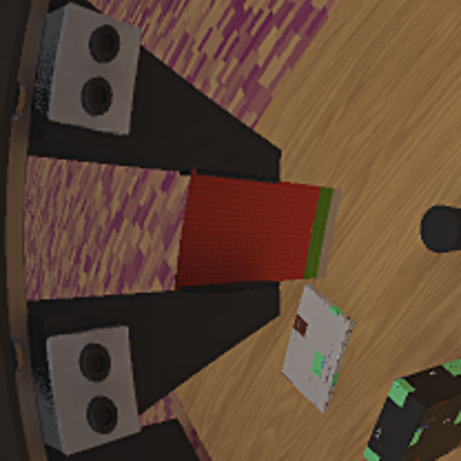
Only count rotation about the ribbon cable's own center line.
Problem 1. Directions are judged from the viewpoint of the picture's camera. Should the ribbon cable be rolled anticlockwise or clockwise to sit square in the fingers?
anticlockwise
